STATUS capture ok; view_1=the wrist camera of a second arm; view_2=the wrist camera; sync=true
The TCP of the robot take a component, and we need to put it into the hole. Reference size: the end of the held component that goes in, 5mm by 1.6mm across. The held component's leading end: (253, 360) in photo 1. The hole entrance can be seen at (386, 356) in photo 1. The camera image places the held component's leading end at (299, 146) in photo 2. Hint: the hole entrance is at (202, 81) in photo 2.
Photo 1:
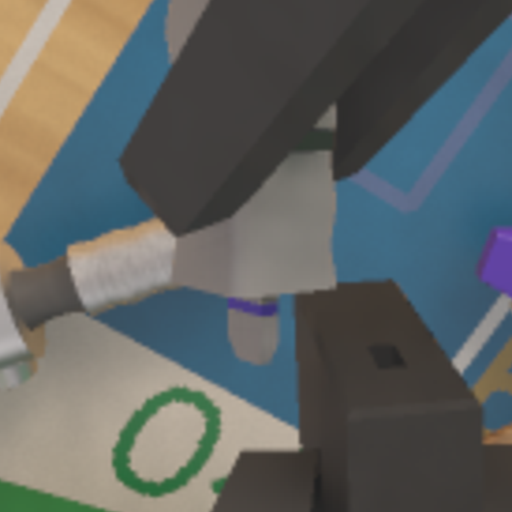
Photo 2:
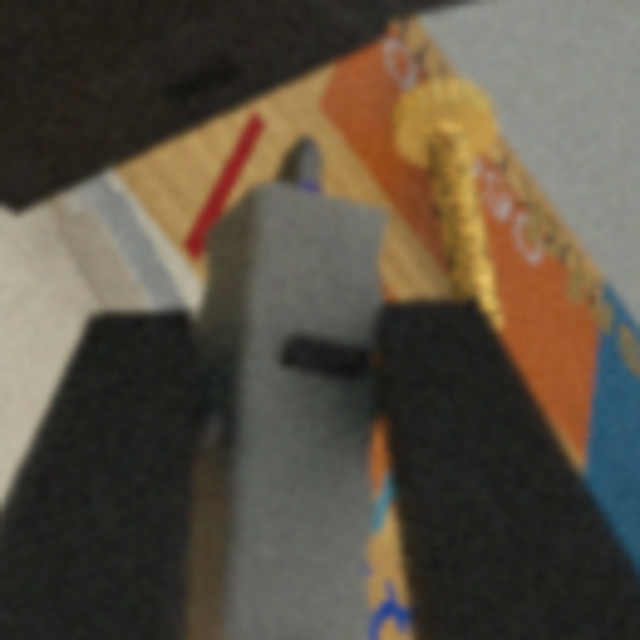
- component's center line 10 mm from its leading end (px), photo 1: (251, 232)
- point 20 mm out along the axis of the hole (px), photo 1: (379, 101)
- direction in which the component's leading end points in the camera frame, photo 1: [0.00, 0.99, 0.13]
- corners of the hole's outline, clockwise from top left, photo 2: (157, 91), (224, 57), (247, 71), (181, 104)
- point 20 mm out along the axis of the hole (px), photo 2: (213, 374)
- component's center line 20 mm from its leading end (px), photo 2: (279, 430)
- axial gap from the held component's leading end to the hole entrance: 0 mm
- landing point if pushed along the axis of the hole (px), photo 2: (299, 141)
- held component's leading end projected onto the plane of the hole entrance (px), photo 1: (253, 364)
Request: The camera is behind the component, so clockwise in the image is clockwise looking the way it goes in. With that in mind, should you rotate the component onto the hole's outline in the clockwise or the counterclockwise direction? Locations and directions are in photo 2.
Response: Rotate it in the clockwise direction.
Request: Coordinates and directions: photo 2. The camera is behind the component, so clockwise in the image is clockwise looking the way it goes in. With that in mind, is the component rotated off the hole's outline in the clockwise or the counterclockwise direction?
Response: It's rotated off in the counterclockwise direction.
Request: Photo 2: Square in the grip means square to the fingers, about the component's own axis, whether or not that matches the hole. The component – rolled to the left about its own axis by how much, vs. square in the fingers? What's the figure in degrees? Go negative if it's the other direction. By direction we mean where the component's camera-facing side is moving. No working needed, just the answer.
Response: -24
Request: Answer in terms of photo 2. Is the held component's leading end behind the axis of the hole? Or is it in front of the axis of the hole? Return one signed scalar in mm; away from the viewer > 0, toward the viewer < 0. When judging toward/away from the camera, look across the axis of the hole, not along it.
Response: 8
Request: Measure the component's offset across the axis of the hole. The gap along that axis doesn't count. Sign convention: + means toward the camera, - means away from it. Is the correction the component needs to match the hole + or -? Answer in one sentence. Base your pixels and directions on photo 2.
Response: The correction is +.
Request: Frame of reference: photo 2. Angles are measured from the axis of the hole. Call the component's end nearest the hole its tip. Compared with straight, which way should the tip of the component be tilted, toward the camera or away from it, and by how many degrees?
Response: Away from the camera, 2°
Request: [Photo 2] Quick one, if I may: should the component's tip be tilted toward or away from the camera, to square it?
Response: Away
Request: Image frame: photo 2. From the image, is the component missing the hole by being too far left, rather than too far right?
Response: No
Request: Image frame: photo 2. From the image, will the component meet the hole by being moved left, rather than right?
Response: Yes
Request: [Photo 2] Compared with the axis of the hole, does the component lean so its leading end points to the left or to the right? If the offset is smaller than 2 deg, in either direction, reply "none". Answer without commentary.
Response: right
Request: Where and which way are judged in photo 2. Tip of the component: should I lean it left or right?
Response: Left.
